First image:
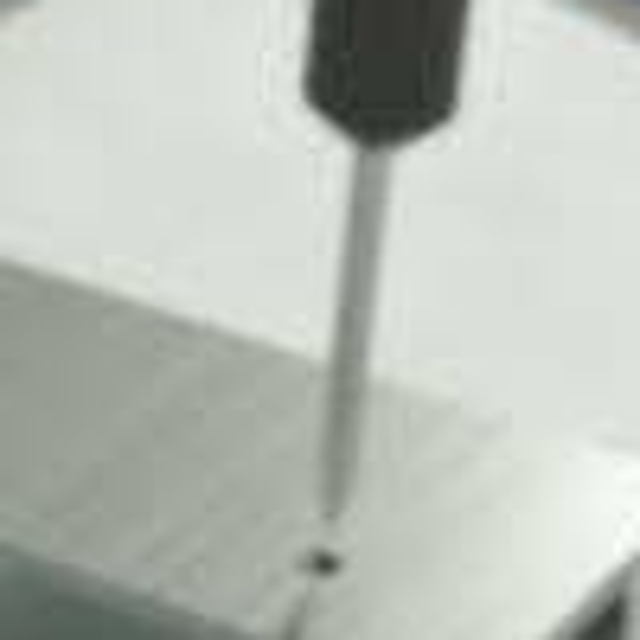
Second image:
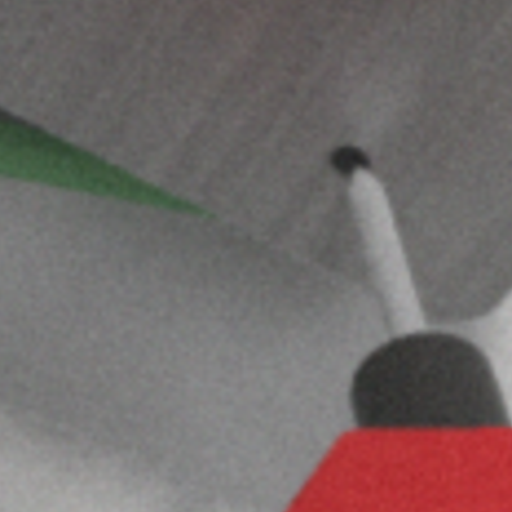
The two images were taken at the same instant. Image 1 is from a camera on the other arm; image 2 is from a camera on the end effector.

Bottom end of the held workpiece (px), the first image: (329, 533)
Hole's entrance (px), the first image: (319, 563)
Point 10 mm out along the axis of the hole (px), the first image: (317, 435)
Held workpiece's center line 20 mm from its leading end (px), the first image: (359, 272)
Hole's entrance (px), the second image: (349, 163)
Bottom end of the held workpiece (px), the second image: (358, 168)
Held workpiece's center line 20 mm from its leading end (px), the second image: (397, 299)
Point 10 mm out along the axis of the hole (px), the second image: (351, 220)
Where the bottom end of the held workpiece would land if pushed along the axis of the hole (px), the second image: (358, 157)
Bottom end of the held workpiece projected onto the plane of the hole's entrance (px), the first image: (330, 559)

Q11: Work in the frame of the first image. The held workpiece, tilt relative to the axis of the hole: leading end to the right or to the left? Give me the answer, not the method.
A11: Left

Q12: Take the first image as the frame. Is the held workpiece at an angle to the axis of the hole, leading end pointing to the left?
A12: Yes

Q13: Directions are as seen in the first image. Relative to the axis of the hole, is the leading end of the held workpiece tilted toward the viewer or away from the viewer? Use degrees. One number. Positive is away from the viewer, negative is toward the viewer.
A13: 2

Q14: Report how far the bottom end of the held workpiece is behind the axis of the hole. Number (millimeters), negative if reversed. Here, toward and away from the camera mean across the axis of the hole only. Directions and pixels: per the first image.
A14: 0.5

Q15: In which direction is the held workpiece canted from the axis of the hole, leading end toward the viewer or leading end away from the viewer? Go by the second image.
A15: Toward

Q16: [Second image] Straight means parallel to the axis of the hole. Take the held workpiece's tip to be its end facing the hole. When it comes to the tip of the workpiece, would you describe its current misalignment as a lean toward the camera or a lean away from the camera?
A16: Toward
